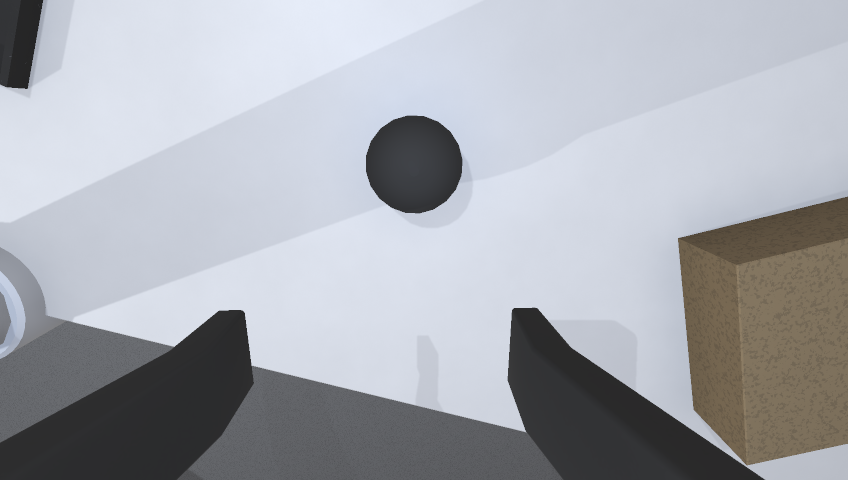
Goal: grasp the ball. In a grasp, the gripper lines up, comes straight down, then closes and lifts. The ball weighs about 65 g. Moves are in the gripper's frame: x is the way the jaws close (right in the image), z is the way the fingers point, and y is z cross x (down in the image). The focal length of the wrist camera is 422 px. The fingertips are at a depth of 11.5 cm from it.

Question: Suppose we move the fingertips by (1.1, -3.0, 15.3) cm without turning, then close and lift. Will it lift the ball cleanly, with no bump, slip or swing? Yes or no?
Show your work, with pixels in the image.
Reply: Open fingertips: (358, 170) and (476, 169)
Their height above the table: 3.7 cm
Way in: clear.
The fingers overlap it by 2.3 cm from their tips.
Width at the pads: 5.7 cm
Once gripped, the pads press on it about 10° from head-on.
Weight: about 65 g
Center of mass: (414, 165), 0.2 cm horizontally from the middle of where it's gripped
The pads can hold that.
Answer: Yes

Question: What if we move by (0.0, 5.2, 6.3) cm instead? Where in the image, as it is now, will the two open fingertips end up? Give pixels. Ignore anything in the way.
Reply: (316, 377) and (473, 375)

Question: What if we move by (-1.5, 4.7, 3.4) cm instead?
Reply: (258, 414) and (445, 411)
